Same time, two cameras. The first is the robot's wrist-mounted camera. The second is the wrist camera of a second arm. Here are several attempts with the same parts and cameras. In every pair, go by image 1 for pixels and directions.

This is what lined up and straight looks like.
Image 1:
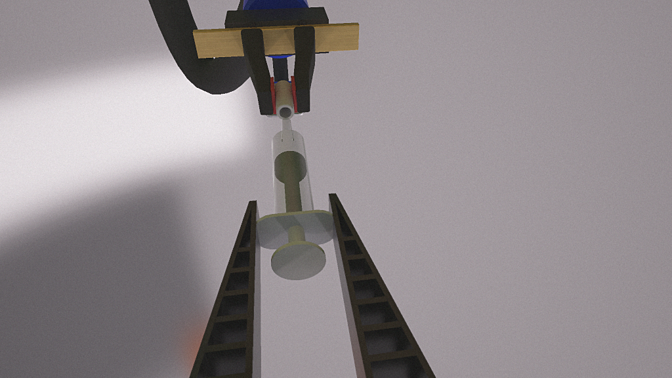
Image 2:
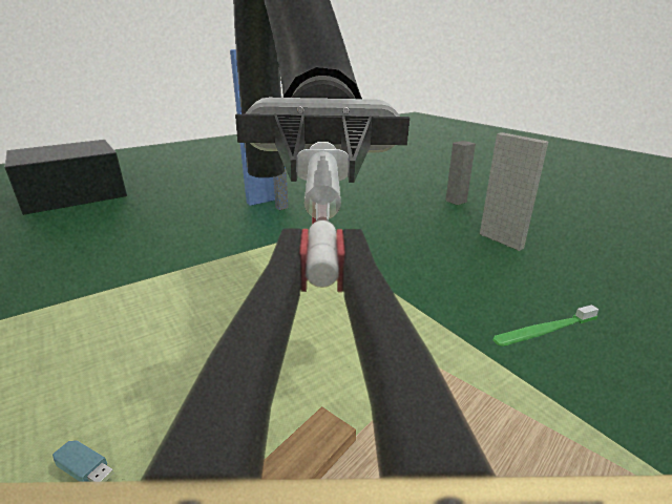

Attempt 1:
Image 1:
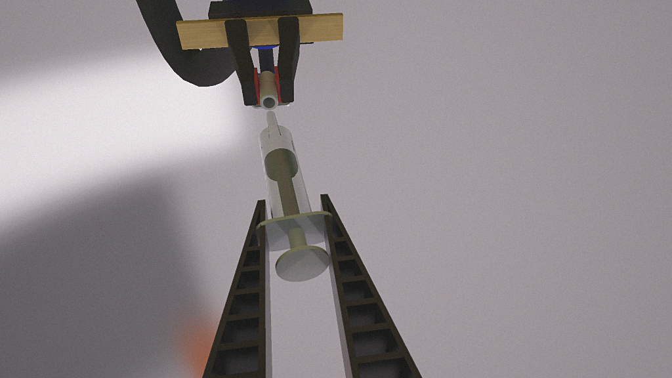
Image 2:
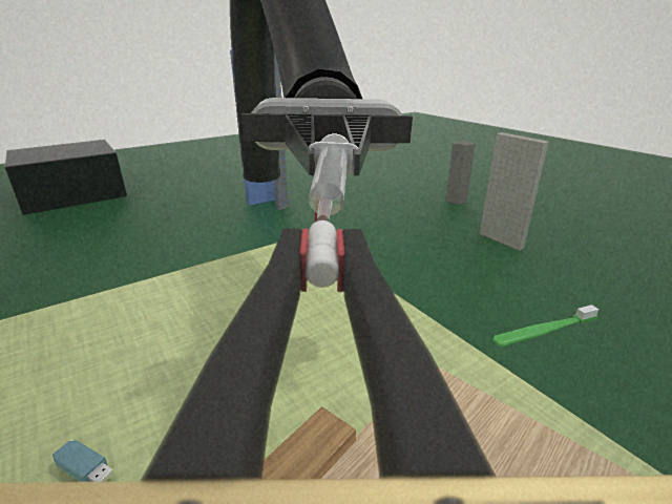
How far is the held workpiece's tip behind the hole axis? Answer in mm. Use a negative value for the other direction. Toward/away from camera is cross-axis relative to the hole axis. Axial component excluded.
-2
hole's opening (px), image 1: (269, 102)
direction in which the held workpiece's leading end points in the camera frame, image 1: [-0.24, -0.68, 0.70]

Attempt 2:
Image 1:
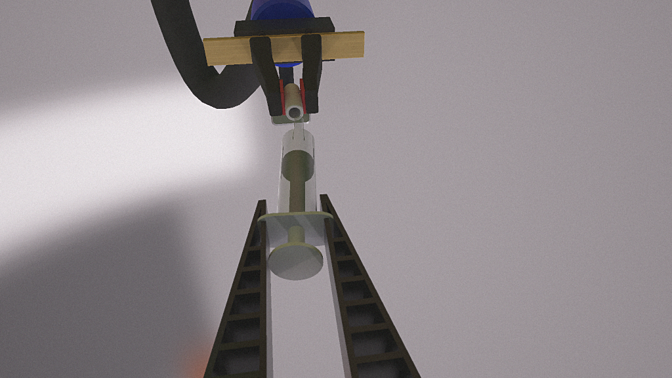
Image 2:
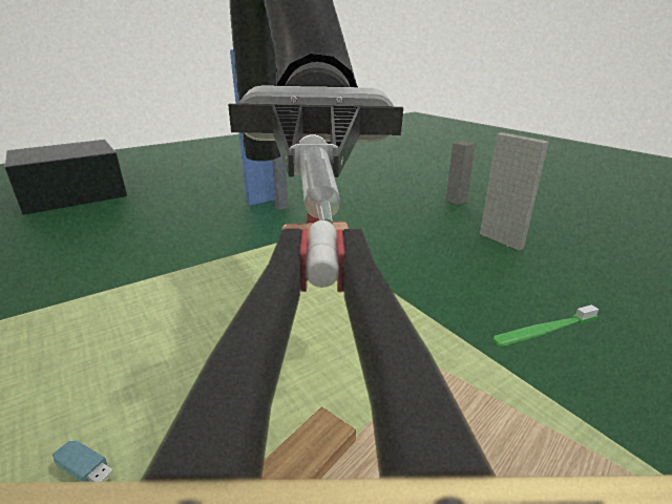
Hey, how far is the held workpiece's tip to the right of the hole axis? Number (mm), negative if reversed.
+2
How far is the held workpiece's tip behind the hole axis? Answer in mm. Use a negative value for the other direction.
-2
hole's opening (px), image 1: (294, 112)
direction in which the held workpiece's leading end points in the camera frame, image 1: [-0.06, -0.64, 0.76]

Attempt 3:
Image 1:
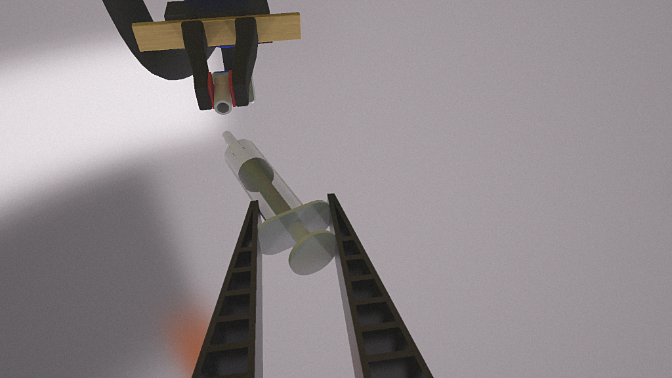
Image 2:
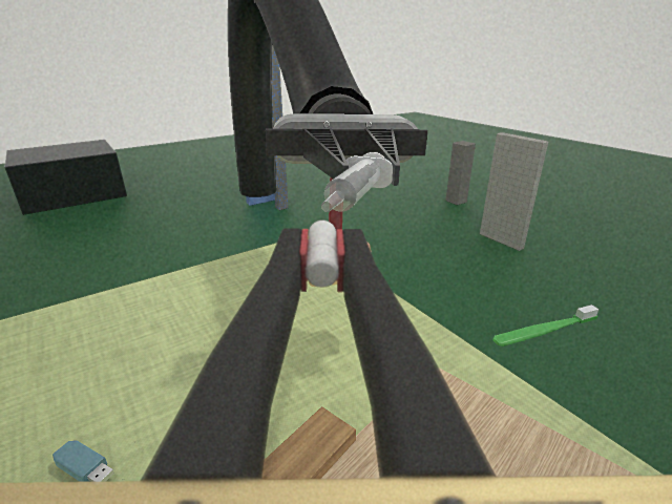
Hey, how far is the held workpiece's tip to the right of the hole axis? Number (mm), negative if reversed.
+1
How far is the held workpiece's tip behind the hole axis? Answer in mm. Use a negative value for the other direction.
-1
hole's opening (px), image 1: (223, 107)
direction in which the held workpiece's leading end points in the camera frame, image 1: [-0.51, -0.52, 0.68]

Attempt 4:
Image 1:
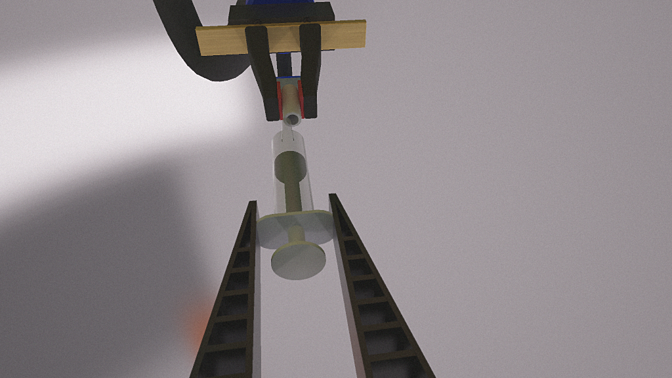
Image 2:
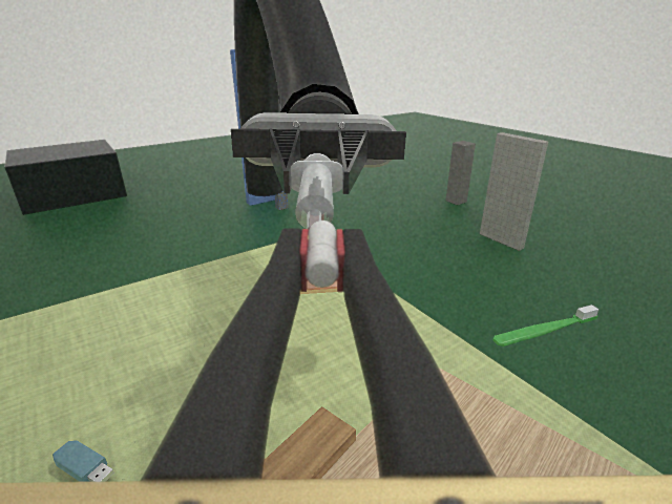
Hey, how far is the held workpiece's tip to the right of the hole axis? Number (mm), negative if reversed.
-3
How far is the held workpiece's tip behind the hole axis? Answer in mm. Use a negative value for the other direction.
-1
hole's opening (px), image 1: (292, 119)
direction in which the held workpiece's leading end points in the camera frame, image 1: [-0.14, -0.63, 0.76]

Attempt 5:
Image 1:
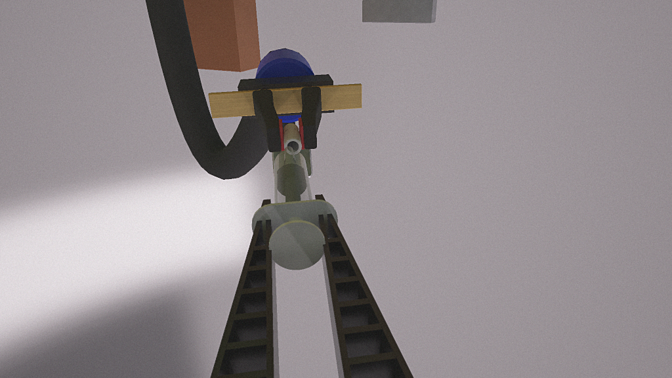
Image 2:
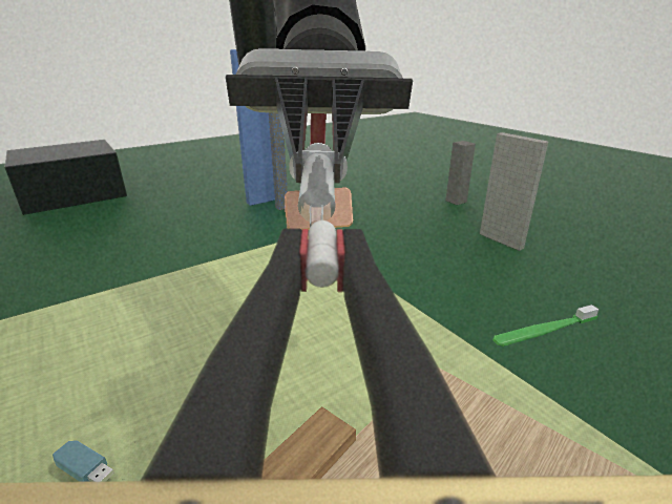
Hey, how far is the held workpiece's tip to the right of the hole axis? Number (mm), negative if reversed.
-2
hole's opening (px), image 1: (293, 146)
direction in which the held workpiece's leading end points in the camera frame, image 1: [-0.14, -0.42, 0.90]
